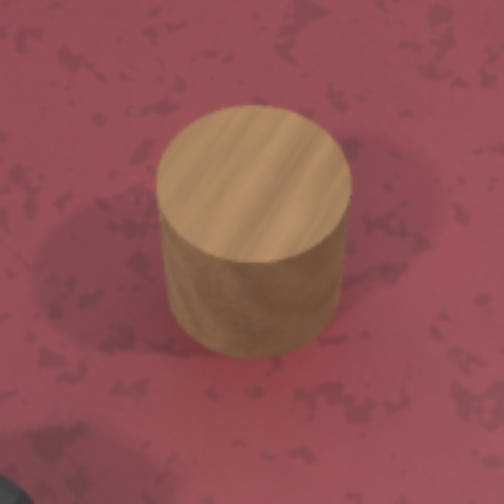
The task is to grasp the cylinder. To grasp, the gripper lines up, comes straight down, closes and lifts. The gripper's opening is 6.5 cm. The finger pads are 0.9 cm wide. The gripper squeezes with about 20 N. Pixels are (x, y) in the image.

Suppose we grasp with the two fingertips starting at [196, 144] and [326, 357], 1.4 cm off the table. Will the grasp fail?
No
